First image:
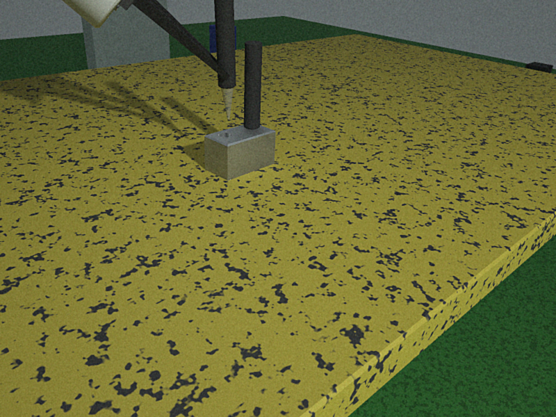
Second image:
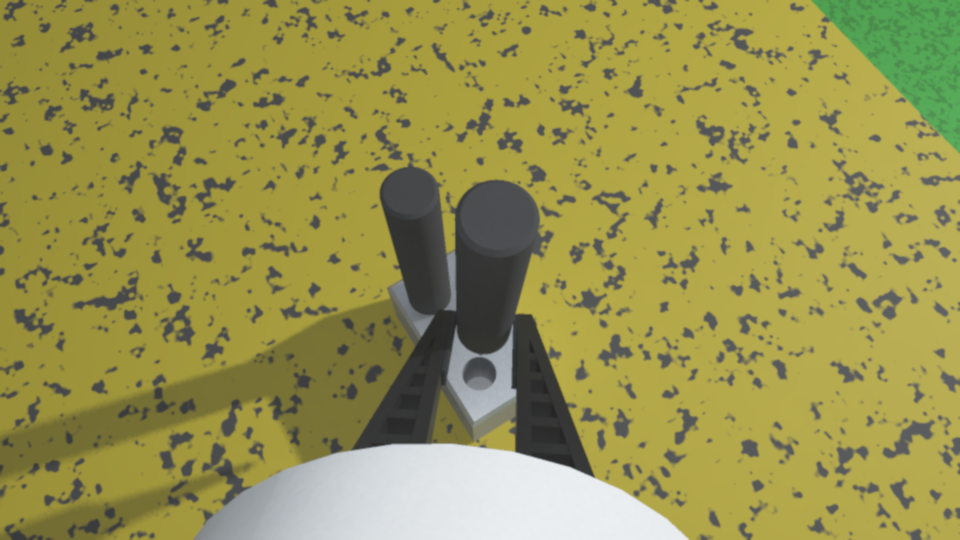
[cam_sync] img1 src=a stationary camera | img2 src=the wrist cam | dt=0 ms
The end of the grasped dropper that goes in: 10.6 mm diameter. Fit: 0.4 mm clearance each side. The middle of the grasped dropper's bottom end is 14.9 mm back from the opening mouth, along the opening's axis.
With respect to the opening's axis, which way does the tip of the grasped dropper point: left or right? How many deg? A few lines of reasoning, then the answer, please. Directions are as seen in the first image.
Tip at [228, 118]
50 mm back along its center line: [226, 60]
If it were straight, that would be at [228, 59]
The difference has a component of 2.1 px left
At about 1.23 px/mm, that's 2.1 / 1.23 = 1.7 mm
Its rear end leans asin(1.7 / 50) = 2° that way, so its tip points right
Answer: 2 deg right
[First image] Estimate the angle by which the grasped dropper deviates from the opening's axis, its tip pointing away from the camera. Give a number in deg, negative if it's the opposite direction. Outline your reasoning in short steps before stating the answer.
If it were straight, the grasped dropper would be seen about 72° from end-on
It's seen about 70° from end-on
Its rear end leans 72 - 70 = 2° closer to the camera, so its tip points farther from the camera
Answer: 2
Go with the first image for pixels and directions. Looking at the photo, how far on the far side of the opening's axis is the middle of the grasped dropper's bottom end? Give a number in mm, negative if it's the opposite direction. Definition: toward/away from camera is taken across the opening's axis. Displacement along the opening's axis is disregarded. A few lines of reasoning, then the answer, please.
The first image: tip at [228, 118], opening at [224, 134]
The second image: tip at [480, 352], opening at [479, 373]
Let g be the gap along the axis, d the offset away from the first image's camera, and s the offset to the right in the first image
s ≈ 3.1 mm
In the first image it looks 14.0 mm out along the axis: 0.94 g + 0.35 d = 14.0
In the second image it looks 0.4 mm across the axis (right is positive): -0.99 d + 0.16 s = 0.4
Solving: g = 14.9 mm, d = 0.1 mm
Answer: 0.1
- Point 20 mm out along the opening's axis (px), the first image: [224, 112]
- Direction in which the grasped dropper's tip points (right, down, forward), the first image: [-0.02, 0.86, 0.51]
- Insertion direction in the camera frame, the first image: [-0.05, 0.88, 0.48]
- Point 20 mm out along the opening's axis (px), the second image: [479, 357]
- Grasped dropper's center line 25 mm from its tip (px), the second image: [483, 332]
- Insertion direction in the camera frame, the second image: [0.01, 0.38, 0.93]
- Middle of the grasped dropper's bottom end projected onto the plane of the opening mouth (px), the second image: [480, 364]
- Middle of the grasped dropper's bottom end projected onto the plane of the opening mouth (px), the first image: [228, 134]
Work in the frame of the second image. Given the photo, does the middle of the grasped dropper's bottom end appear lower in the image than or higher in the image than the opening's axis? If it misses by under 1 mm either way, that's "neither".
Higher
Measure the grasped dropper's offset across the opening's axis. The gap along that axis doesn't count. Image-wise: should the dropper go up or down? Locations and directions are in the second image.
Down
